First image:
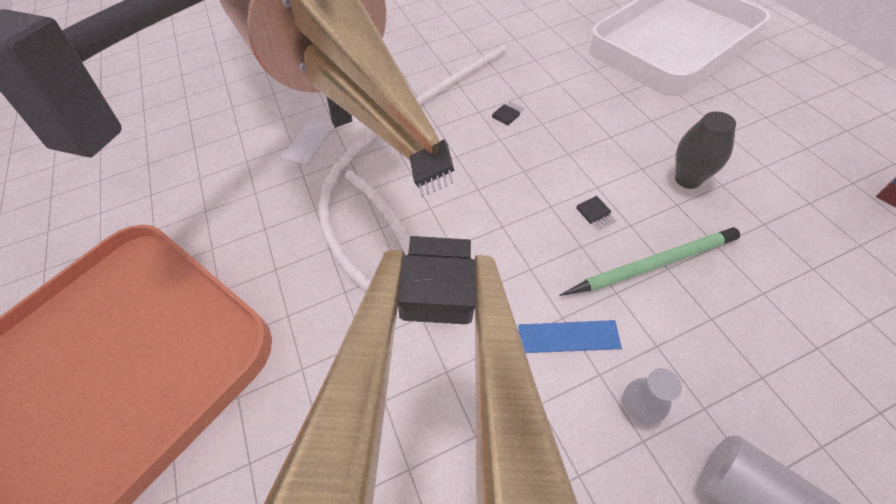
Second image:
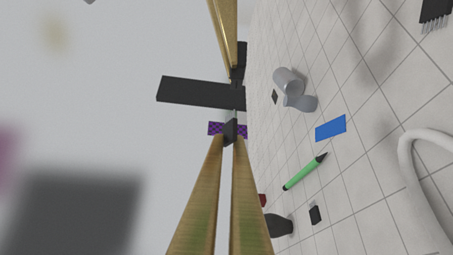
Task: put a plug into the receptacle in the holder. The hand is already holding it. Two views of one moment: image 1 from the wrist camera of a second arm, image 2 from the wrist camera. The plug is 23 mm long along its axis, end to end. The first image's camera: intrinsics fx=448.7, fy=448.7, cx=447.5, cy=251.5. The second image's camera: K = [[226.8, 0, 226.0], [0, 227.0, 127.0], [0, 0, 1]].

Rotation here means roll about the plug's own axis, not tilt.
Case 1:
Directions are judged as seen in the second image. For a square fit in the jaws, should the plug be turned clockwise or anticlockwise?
Anticlockwise
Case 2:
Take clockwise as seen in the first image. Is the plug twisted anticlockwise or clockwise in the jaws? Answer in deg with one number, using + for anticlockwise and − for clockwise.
27
